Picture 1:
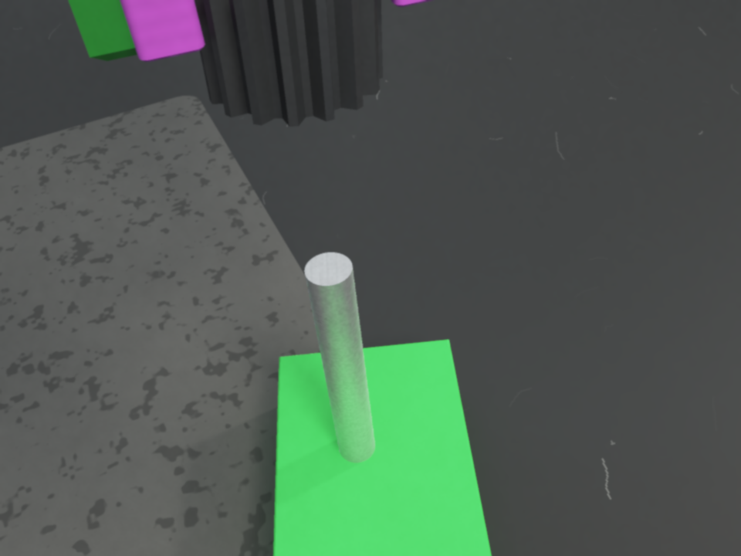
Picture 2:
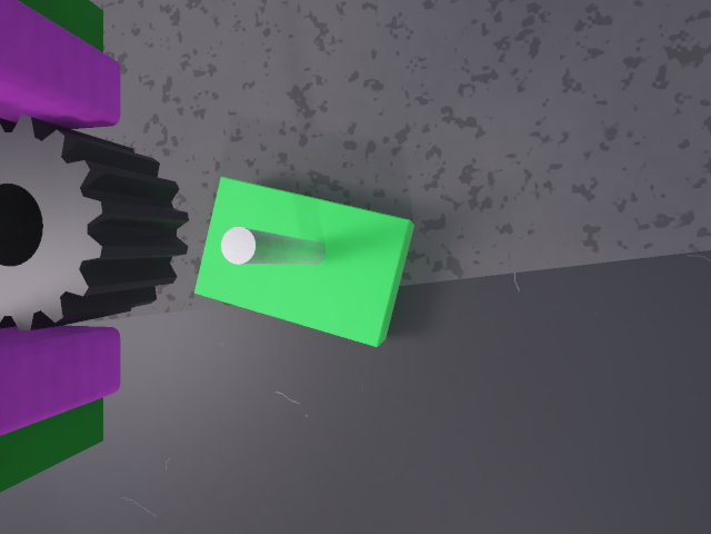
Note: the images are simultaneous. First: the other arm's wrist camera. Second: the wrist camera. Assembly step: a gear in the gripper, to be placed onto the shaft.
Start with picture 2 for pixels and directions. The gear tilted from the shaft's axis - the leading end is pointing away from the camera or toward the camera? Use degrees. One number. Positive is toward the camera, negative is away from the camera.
-1
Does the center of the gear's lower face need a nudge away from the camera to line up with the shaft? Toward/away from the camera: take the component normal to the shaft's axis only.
No
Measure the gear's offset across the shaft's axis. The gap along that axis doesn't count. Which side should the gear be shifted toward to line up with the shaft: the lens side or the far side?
the lens side
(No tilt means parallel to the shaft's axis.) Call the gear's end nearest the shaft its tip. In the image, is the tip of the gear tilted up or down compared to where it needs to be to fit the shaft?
up
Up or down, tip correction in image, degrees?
Down 3°
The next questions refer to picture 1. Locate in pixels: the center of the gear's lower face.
(295, 81)
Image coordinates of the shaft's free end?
(328, 268)
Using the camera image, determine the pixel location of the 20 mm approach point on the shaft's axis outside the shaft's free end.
(316, 192)
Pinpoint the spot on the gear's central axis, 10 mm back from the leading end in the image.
(288, 21)
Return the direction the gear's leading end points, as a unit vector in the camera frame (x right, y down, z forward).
[0.03, 0.73, 0.68]
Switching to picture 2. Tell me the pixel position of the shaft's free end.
(238, 245)
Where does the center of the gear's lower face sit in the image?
(114, 229)
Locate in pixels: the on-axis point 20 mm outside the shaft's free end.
(196, 241)
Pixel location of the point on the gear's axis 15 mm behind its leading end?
(36, 226)
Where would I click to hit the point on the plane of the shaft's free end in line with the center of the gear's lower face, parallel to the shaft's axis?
(234, 243)
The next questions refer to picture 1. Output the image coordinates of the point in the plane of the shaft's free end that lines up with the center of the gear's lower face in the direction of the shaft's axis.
(326, 272)
